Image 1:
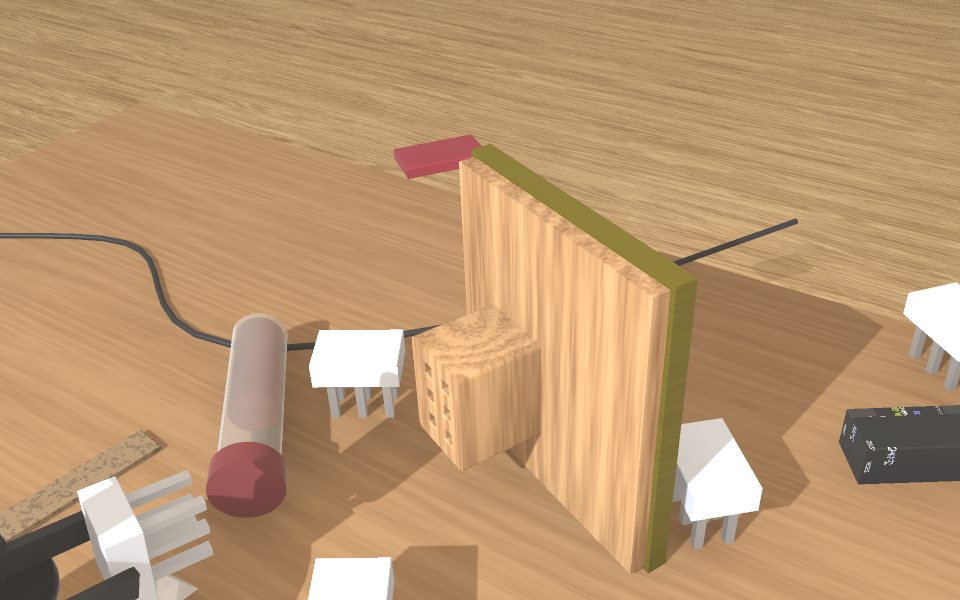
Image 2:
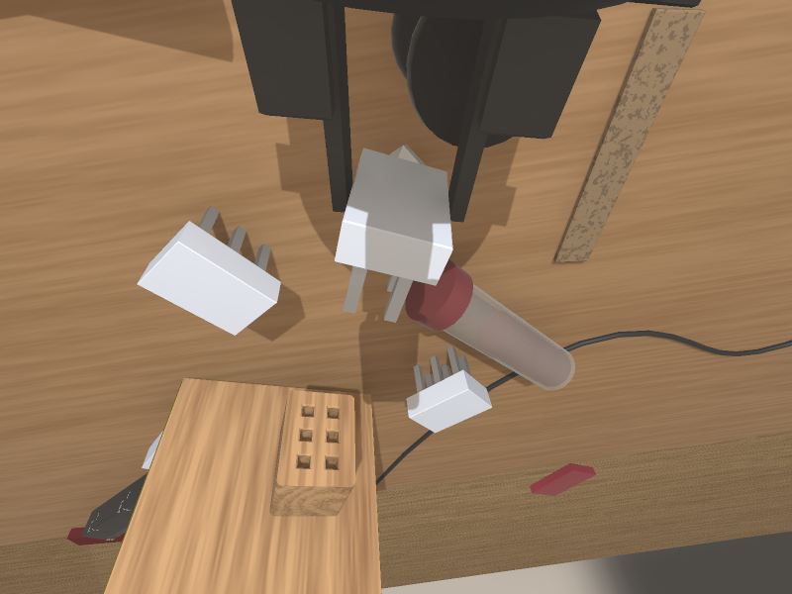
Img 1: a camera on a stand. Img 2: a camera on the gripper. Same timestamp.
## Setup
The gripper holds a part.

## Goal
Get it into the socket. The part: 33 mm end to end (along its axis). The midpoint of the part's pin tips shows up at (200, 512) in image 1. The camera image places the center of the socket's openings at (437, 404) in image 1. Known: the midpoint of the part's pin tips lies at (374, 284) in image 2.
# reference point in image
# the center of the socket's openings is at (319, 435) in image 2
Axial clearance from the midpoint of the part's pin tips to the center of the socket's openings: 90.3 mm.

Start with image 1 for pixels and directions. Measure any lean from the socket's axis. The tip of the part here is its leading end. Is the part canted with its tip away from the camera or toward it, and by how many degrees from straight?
Tip away from the camera, 4°
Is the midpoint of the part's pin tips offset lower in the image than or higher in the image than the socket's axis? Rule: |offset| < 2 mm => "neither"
neither
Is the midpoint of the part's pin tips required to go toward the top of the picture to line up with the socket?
yes
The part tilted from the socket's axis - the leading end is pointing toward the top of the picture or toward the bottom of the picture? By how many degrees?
1 deg down
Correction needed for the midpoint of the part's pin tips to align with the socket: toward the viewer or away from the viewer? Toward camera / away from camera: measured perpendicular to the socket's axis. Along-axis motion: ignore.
toward
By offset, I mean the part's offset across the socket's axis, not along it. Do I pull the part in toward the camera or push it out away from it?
Pull it in toward the camera, 3.8 mm.
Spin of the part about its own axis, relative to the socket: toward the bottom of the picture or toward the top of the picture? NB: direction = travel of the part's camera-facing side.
down
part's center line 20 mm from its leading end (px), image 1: (140, 538)
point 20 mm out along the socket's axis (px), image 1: (389, 425)
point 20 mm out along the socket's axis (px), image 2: (327, 412)
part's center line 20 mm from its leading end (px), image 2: (390, 232)
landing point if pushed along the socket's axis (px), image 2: (324, 428)
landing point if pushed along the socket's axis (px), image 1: (435, 408)
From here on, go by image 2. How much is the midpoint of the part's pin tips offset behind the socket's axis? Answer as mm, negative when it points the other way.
+3.9
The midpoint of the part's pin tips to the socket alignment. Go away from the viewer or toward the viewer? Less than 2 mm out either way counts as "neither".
toward
